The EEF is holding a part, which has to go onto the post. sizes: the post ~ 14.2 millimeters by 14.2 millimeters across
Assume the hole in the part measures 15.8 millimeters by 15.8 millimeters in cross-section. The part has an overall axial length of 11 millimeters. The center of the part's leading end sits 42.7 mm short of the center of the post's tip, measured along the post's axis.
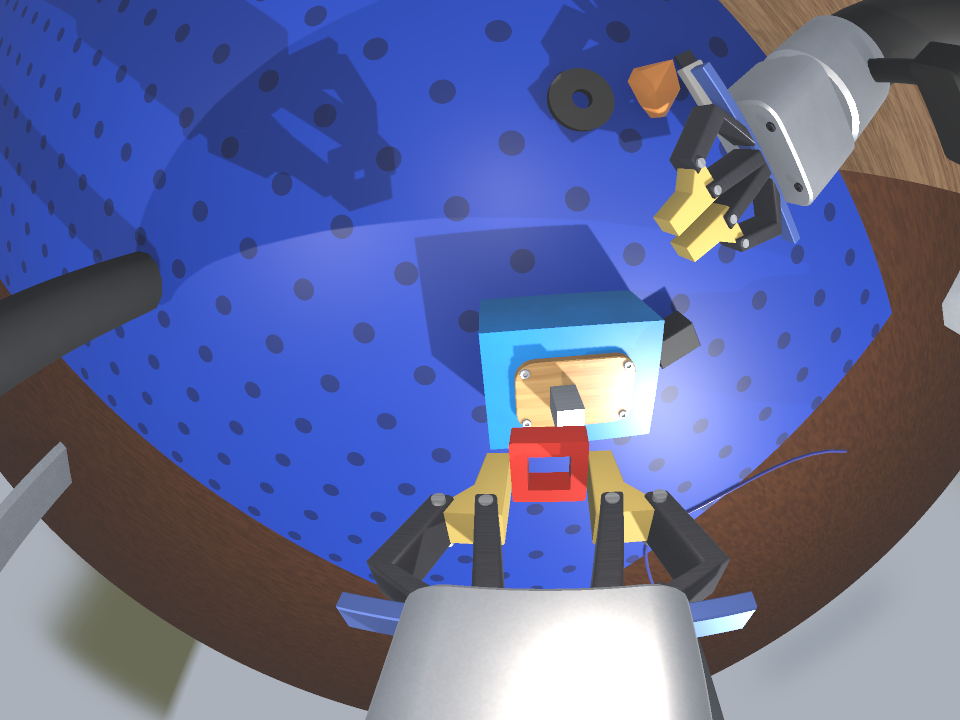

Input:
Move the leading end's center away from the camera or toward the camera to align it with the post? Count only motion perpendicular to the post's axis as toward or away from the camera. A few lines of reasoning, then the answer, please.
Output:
Leading end at (549, 456), post at (570, 421)
Gap along the axis ≈ 42.7 mm
Pushed straight on, it lands at (536, 398)
Its miss has a component of 31.9 px toward the camera
Scale that way ≈ 1.67 px/mm
Offset = 31.9 / 1.67 = 19.1 mm
Answer: away
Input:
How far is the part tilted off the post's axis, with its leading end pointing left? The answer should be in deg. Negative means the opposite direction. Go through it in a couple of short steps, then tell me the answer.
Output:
Leading end at (549, 456)
10 mm back along its center line: (549, 472)
If it were straight, that would be at (552, 474)
The difference has a component of 3.1 px left
At about 2.74 px/mm, that's 3.1 / 2.74 = 1.1 mm
Its back end leans asin(1.1 / 10) = 6° that way, so its leading end points right
Answer: -6
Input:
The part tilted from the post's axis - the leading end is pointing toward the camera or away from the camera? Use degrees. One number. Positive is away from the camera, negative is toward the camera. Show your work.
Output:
Leading end at (549, 456)
10 mm back along its center line: (549, 472)
If it were straight, that would be at (552, 474)
The difference has a component of 1.8 px toward the camera
At about 1.94 px/mm, that's 1.8 / 1.94 = 0.9 mm
Its back end leans asin(0.9 / 10) = 5° that way, so its leading end points away from the camera
Answer: 5
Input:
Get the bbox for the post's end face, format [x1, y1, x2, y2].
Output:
[556, 408, 585, 434]
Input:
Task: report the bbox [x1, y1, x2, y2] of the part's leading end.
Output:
[510, 424, 586, 484]
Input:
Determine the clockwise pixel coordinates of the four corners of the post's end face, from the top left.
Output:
(557, 411), (585, 408), (583, 431), (556, 434)
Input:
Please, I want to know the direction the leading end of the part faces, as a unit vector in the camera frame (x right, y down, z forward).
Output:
[0.14, -0.39, 0.91]
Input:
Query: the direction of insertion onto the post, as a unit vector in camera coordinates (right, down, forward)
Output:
[0.01, -0.44, 0.90]
